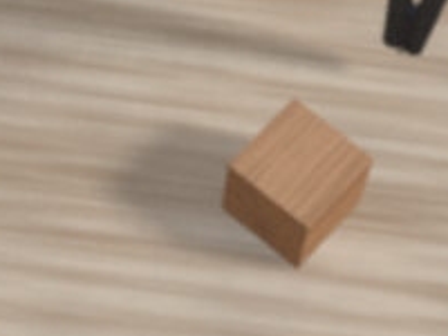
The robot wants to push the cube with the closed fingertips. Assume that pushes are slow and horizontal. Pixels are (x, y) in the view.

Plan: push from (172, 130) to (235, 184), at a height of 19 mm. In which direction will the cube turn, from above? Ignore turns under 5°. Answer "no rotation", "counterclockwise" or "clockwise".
counterclockwise
